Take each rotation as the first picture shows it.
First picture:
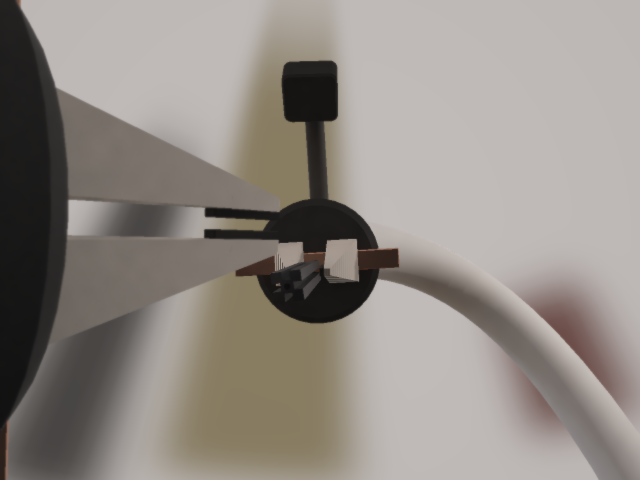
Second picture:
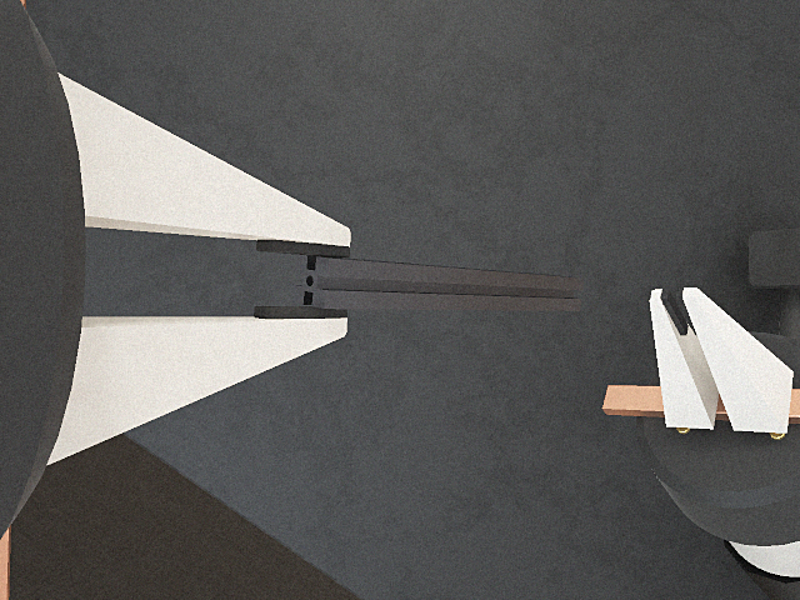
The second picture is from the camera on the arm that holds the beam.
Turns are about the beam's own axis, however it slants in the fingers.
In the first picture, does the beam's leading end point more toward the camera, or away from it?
toward
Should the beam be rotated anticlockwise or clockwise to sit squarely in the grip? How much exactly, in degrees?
clockwise, 5°
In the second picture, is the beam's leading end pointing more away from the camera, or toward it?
away
